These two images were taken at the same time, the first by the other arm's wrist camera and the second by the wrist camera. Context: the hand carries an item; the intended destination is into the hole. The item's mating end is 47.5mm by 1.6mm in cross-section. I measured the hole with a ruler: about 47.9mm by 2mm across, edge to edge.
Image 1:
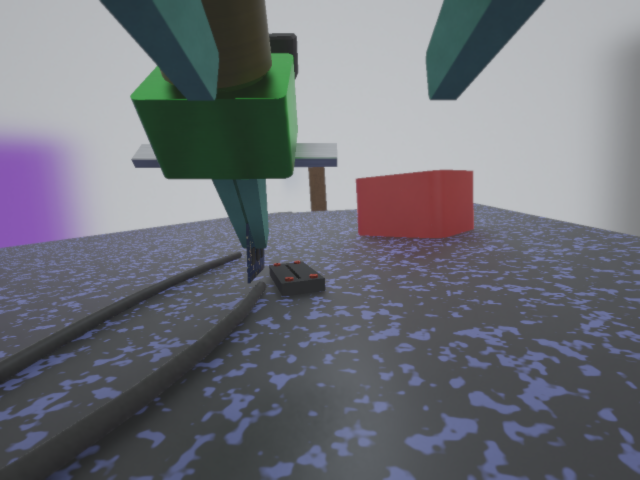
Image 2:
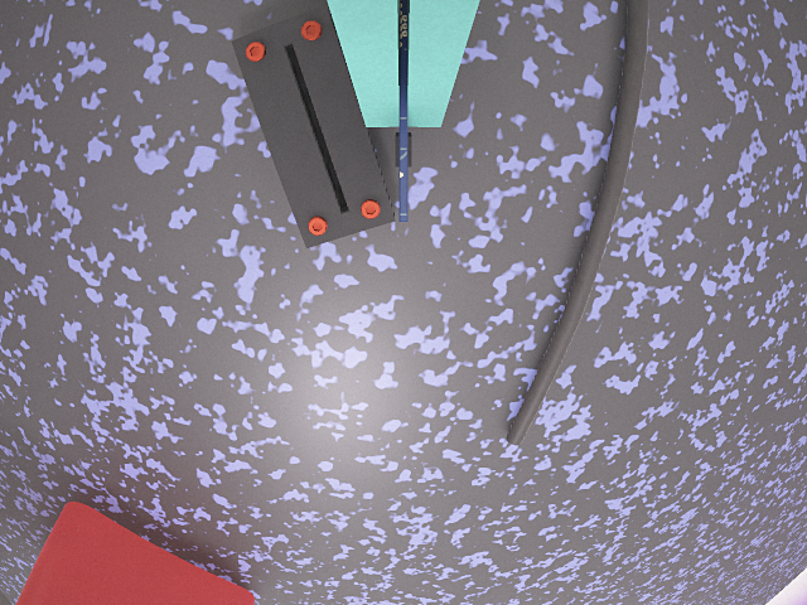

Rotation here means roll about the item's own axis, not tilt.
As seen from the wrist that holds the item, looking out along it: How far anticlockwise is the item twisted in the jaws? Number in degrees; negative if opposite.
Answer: 0.0

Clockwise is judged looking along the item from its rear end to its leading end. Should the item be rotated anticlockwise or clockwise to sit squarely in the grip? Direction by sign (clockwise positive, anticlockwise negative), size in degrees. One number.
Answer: 0.0
